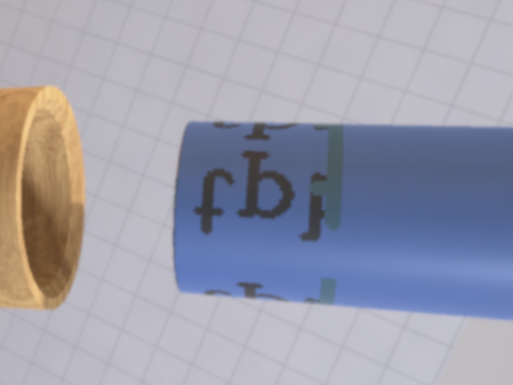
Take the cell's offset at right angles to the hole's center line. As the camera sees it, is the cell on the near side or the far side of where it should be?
the far side
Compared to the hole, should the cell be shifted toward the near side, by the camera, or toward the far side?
Toward the near side, 7 mm.
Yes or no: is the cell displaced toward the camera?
No
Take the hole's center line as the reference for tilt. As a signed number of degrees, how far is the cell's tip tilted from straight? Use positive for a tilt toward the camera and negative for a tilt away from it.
+3°
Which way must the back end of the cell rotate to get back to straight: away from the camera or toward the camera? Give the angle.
Toward the camera, 3°
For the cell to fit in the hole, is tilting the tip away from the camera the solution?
Yes
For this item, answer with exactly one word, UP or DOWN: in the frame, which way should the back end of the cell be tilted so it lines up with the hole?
UP
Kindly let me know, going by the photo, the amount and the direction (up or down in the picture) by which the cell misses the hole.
Down, 1 mm
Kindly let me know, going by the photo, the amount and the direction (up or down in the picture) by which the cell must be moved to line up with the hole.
Up, 1 mm
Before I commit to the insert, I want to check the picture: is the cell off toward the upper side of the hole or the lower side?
It's off toward the lower side in the picture.
